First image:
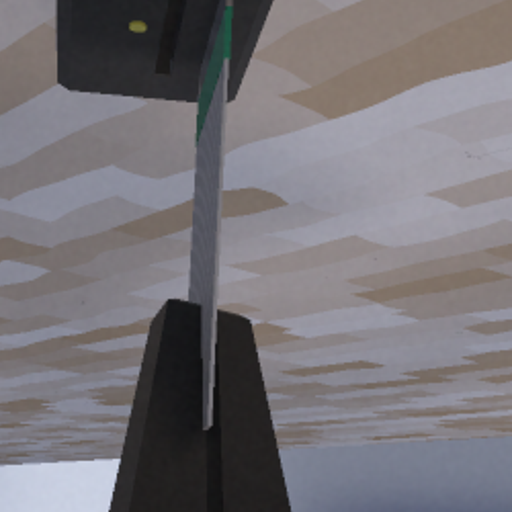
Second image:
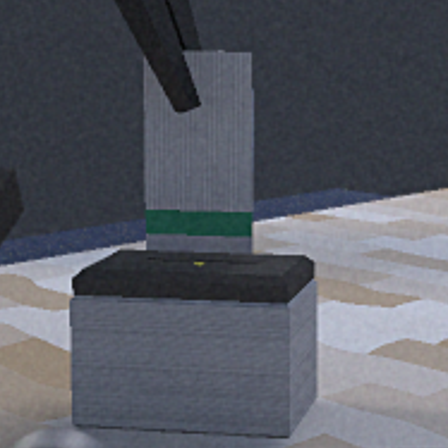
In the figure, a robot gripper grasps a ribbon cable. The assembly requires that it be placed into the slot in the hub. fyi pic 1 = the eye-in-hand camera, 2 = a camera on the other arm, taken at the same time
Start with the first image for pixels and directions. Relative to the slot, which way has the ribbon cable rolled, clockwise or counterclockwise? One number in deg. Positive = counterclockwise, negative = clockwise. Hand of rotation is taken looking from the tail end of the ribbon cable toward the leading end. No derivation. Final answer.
0
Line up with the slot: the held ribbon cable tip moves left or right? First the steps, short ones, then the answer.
Leading end at (214, 28), slot at (172, 28)
Gap along the axis ≈ 1.0 mm
Pushed straight in, it lands at (215, 20)
Its miss has a component of 42.7 px right
Scale that way ≈ 8.4 px/mm
Offset = 42.7 / 8.4 = 5.1 mm
Final answer: Left
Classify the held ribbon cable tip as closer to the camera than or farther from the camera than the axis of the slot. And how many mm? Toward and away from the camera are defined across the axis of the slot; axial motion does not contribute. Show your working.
The first image: leading end at (214, 28), slot at (172, 28)
The second image: leading end at (199, 251), slot at (205, 260)
Let g be the gap along the axis, d the offset away from the first image's camera, and s the offset to the right in the first image
s ≈ 5.1 mm
In the first image it looks -0.4 mm out along the axis: 0.89 g + 0.45 d - 0.01 s = -0.4
In the second image it looks -1.5 mm across the axis (right is positive): 0.97 d + 0.23 s = -1.5
Solving: g = 1.0 mm, d = -2.8 mm
Final answer: Closer, 2.8 mm
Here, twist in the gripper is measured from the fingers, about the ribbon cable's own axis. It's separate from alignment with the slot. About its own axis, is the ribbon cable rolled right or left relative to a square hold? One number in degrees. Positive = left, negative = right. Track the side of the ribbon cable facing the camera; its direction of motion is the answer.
16
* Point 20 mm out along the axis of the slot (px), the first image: (162, 186)
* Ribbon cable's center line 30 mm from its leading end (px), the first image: (202, 274)
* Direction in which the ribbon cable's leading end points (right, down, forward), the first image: [0.05, -0.97, 0.25]
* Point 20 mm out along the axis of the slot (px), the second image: (204, 176)
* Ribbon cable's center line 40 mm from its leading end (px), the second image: (197, 85)
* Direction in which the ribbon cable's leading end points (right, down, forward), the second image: [-0.01, 1.00, 0.08]
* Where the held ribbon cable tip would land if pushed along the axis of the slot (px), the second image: (199, 255)
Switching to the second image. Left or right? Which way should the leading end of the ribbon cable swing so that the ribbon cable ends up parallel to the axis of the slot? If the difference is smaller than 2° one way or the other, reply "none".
none
